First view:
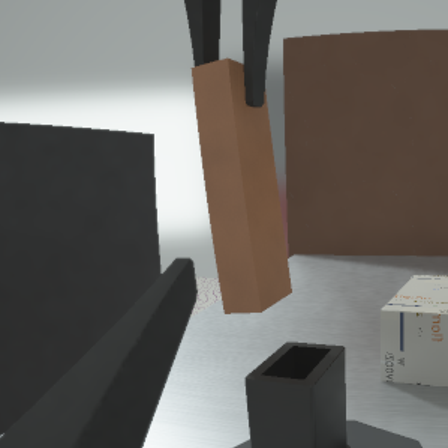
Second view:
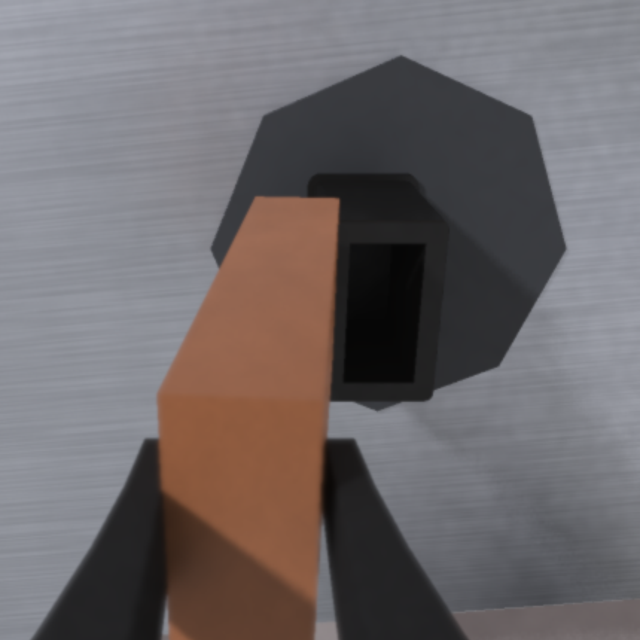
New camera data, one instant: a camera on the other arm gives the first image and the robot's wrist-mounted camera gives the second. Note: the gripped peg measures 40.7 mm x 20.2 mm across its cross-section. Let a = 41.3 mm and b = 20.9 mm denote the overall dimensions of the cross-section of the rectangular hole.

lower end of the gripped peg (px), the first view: (260, 302)
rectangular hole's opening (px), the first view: (298, 361)
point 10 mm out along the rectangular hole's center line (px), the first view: (297, 341)
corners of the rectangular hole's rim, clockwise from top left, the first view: (260, 374), (293, 345), (331, 348), (304, 379)
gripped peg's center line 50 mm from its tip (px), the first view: (245, 205)
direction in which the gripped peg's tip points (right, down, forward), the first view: [0.13, 0.98, 0.14]
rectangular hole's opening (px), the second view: (383, 315)
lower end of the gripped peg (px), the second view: (295, 279)
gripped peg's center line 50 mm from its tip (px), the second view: (280, 350)
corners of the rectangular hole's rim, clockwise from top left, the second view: (349, 243), (426, 243), (414, 383), (342, 383)
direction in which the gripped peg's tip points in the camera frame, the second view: [0.11, -0.44, 0.89]
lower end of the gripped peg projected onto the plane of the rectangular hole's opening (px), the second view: (291, 256)
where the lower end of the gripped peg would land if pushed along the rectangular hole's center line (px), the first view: (262, 345)
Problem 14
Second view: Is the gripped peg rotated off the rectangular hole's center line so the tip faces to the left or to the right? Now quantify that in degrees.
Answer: right, 6 degrees
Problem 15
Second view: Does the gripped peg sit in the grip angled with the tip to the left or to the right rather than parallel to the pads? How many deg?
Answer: right, 6 degrees
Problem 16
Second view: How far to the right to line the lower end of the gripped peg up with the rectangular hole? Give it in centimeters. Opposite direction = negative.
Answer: 1.9
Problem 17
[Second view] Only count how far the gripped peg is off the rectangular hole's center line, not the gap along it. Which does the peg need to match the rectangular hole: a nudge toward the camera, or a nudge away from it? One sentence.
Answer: It needs a nudge away from the camera.
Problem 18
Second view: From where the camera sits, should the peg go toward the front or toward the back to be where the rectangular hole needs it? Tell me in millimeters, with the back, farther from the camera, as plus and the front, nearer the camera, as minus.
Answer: +25 mm
